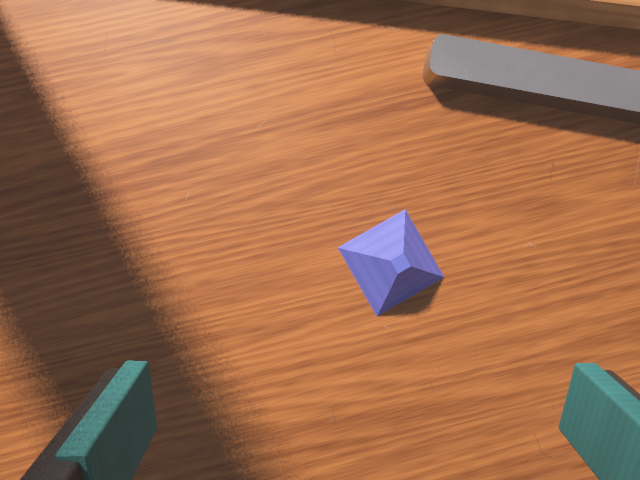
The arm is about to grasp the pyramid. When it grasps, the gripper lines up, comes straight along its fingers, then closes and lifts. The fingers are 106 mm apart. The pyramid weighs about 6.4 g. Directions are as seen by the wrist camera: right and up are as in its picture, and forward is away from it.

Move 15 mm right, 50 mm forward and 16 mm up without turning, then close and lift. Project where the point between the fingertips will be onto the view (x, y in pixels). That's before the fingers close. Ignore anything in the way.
(386, 301)

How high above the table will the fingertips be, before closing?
9 mm

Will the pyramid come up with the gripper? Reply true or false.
false
